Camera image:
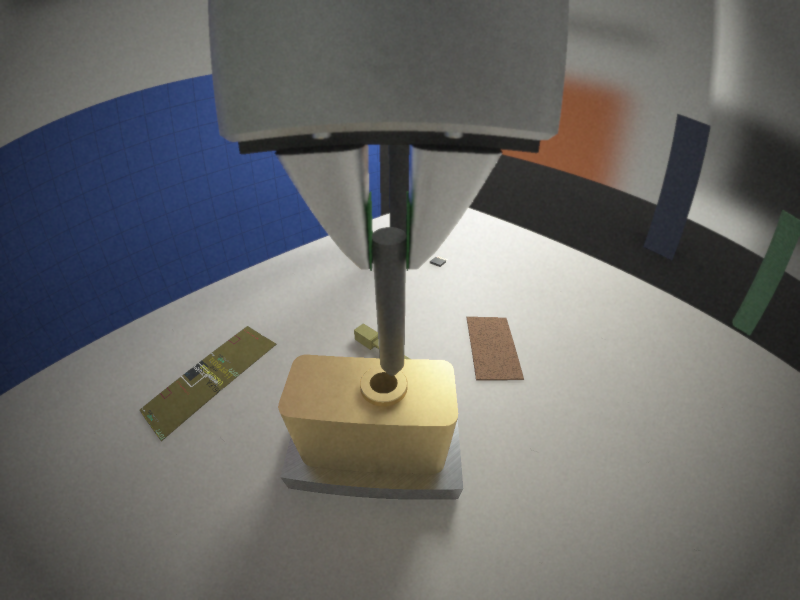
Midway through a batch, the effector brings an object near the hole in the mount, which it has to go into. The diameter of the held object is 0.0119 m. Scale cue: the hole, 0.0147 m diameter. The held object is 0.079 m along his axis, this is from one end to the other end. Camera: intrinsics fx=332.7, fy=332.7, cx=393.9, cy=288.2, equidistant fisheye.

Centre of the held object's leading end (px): (392, 371)
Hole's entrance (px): (383, 382)
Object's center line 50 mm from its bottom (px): (390, 298)
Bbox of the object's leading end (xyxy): [387, 367, 397, 375]
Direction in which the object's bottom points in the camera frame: [0.01, 0.76, 0.65]
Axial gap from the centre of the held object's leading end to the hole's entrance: 10 mm
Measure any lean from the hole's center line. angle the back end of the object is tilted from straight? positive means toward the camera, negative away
+6°
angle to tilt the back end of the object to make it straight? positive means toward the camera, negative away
-6°
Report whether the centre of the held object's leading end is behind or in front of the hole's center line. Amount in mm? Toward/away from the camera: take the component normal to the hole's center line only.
In front, 1 mm
